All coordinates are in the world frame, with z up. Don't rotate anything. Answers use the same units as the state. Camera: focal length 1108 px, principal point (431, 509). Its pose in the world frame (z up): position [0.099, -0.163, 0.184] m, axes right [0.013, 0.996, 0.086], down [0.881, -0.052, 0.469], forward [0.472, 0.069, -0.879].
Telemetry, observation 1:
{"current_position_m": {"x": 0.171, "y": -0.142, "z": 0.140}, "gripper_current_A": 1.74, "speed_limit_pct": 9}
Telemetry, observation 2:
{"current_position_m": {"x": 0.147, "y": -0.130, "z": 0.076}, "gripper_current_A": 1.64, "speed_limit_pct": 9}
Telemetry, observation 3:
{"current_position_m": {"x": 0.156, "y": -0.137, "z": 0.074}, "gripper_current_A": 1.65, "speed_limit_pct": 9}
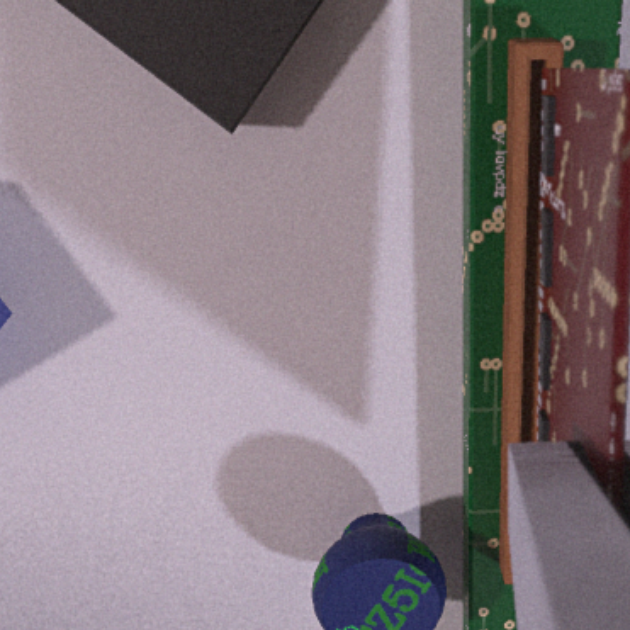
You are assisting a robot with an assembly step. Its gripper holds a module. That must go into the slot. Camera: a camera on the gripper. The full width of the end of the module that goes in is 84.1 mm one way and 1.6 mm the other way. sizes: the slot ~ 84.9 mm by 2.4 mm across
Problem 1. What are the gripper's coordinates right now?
{"x": 0.156, "y": -0.137, "z": 0.074}

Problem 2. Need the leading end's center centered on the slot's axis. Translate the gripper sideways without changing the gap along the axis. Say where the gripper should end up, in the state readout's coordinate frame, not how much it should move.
{"x": 0.156, "y": -0.137, "z": 0.074}

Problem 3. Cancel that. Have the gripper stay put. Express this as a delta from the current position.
{"x": 0.000, "y": 0.000, "z": 0.000}
